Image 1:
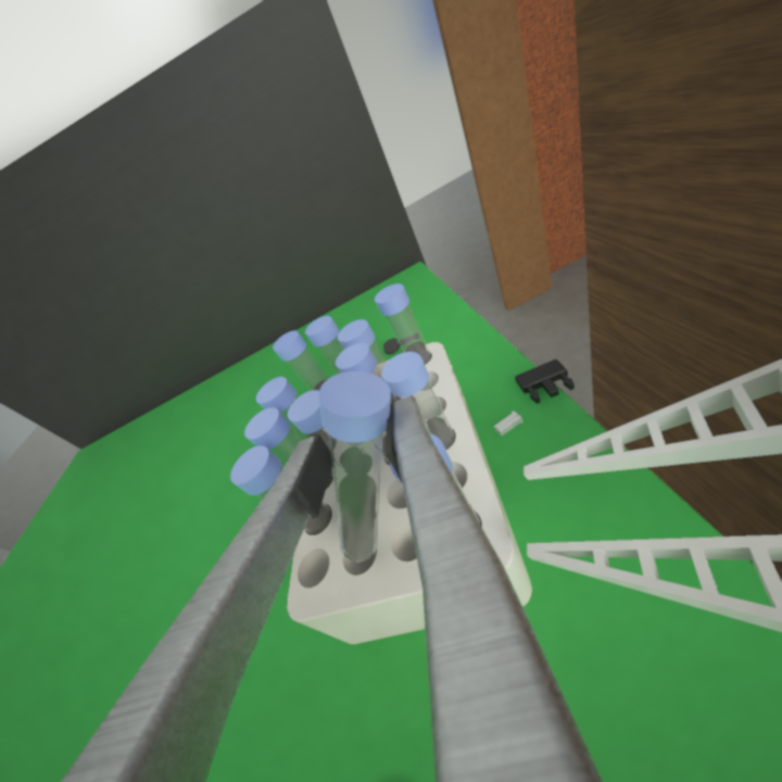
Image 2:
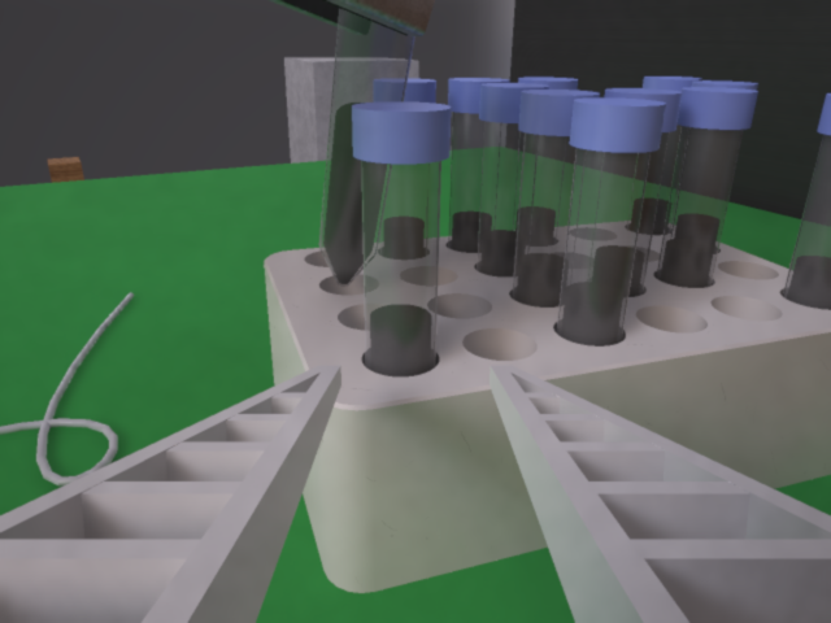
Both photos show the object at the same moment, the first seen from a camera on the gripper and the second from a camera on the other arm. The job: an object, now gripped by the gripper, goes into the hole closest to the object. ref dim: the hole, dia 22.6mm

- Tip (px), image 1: (359, 557)
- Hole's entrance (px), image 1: (359, 554)
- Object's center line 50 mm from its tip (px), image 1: (358, 511)
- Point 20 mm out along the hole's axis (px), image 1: (342, 541)
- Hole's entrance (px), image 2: (349, 284)
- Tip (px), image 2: (343, 281)
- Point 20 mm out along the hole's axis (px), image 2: (347, 232)
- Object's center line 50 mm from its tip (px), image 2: (357, 172)
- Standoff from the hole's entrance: 1.3 mm
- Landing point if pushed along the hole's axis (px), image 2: (343, 285)
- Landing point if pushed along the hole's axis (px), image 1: (360, 558)

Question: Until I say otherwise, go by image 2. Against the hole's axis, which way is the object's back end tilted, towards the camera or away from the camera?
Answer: Towards

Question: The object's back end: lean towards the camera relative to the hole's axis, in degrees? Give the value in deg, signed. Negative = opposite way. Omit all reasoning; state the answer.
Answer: 26

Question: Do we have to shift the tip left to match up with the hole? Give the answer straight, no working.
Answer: No

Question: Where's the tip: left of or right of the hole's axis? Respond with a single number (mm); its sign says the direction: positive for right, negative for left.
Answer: -2.2

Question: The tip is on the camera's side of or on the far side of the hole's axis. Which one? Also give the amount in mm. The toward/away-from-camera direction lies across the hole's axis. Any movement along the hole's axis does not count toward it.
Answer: Camera's side, 0.9 mm
